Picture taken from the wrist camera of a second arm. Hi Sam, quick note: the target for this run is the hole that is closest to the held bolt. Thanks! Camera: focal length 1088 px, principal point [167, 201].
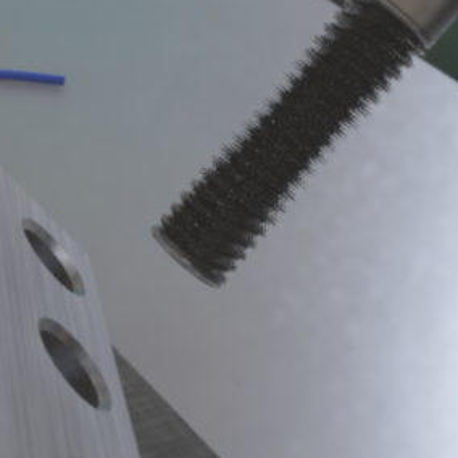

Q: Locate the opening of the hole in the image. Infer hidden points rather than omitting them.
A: [75, 364]
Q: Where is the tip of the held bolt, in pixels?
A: [184, 259]
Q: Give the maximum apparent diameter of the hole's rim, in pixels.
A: 96 px
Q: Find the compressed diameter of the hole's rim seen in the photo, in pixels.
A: 28 px
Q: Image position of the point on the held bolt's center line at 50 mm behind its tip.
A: [343, 73]
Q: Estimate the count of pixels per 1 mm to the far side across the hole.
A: 1.4
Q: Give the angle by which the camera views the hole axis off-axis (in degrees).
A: 73°
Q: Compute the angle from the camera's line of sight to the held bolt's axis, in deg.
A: 81°
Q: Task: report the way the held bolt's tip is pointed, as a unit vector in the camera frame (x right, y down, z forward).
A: [-0.64, 0.76, 0.13]
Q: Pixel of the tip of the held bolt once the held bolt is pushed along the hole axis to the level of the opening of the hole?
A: [66, 348]
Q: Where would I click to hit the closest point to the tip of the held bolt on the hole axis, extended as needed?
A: [194, 274]
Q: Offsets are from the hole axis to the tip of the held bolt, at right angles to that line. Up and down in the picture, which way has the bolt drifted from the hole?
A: Up
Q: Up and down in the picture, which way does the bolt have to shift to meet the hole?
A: Down
